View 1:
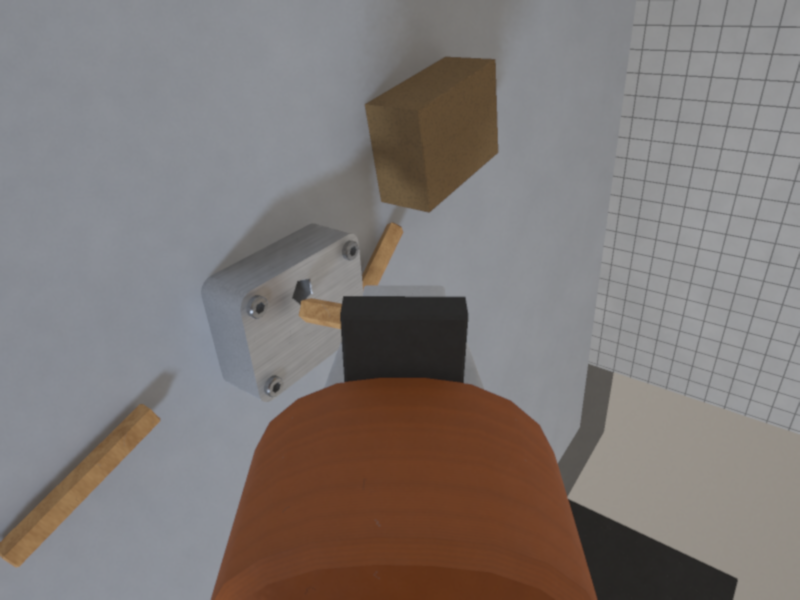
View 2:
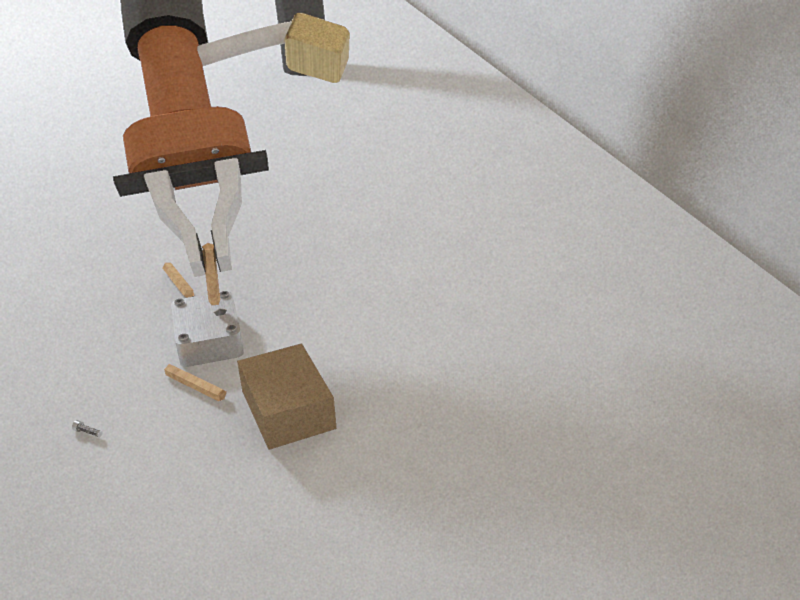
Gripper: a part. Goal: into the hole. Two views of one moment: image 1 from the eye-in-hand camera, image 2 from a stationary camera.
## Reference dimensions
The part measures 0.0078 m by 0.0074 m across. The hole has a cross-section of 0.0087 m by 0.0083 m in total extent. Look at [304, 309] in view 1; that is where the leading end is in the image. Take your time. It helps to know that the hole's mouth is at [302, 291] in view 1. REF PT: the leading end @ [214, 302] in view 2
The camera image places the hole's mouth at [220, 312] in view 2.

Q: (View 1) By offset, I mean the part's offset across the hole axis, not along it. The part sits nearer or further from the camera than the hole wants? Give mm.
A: Nearer, 1.9 mm.
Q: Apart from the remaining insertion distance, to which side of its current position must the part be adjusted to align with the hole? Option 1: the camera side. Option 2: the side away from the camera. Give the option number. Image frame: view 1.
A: 2
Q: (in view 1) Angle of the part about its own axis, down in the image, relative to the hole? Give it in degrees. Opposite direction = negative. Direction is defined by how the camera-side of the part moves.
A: -1.3
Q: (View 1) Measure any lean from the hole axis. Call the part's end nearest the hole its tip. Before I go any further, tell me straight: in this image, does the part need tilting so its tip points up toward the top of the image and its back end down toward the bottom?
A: Yes
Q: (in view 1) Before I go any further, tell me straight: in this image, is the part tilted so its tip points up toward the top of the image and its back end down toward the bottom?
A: No
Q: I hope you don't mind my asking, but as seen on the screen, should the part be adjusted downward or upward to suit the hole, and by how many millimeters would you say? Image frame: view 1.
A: Upward, 5.0 mm
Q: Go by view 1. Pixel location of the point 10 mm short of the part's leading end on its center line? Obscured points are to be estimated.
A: [331, 314]
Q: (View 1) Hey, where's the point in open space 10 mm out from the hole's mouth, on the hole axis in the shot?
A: [325, 299]
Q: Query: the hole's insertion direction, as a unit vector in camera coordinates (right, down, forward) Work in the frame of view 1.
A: [-0.80, -0.26, 0.54]
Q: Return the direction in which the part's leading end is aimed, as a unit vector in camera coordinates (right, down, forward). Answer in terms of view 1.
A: [-0.89, -0.14, 0.44]
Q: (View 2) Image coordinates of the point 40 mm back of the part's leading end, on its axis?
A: [209, 255]
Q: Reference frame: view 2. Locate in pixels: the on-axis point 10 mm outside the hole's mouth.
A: [218, 299]
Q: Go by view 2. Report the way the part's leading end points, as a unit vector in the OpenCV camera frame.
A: [-0.06, 0.74, 0.67]
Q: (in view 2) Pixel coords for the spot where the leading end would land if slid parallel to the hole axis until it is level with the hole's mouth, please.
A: [215, 308]
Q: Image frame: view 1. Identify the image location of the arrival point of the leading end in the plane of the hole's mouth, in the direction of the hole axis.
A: [293, 304]
